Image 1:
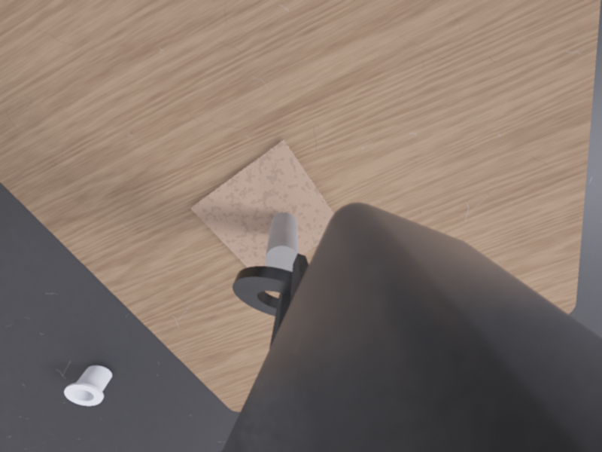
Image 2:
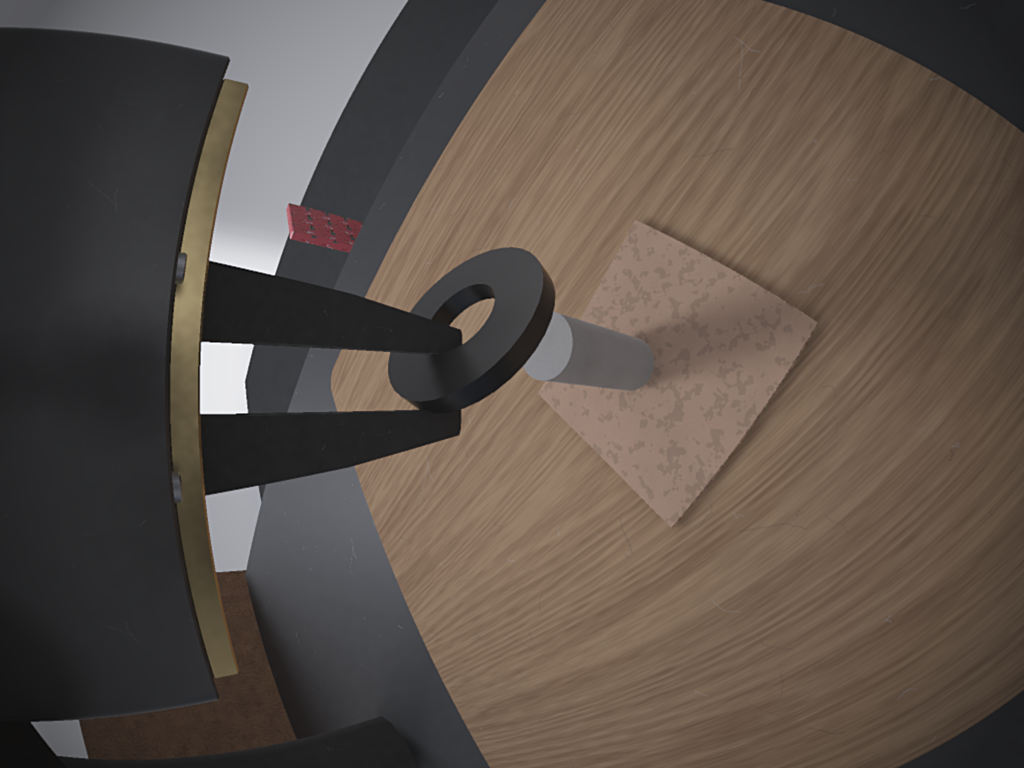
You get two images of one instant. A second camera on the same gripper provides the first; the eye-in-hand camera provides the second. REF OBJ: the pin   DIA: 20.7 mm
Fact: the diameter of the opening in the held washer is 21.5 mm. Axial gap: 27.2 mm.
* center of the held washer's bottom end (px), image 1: x=280, y=290
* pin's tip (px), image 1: x=282, y=260
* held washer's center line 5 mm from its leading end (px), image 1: x=278, y=299
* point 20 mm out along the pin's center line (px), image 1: x=280, y=281
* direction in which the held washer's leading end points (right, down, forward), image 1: [0.22, -0.76, 0.62]
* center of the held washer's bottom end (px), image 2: x=472, y=331
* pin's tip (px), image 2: x=544, y=345
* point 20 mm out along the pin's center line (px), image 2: x=494, y=335
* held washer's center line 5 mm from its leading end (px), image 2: x=460, y=319
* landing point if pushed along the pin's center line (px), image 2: x=543, y=345
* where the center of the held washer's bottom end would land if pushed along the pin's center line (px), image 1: x=282, y=260
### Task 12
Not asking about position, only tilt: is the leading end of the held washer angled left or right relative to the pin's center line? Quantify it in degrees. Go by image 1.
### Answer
12° right
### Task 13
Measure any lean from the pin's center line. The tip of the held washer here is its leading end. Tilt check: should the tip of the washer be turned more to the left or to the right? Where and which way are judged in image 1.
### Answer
left
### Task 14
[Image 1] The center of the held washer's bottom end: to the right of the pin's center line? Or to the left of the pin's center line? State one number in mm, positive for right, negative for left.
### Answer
0
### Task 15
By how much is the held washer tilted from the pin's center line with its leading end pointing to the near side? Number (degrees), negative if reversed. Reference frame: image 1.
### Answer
+26
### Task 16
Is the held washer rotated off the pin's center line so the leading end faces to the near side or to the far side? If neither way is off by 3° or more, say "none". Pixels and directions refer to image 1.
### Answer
near side
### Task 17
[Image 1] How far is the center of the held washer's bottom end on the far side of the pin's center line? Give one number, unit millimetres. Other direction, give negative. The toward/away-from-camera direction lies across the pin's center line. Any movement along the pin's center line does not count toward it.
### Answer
0
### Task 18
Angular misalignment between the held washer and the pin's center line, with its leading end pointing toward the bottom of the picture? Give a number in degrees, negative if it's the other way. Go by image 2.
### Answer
+28
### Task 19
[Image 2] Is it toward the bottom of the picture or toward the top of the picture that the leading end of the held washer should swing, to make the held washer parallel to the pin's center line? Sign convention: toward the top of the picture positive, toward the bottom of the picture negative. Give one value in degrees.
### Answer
+28
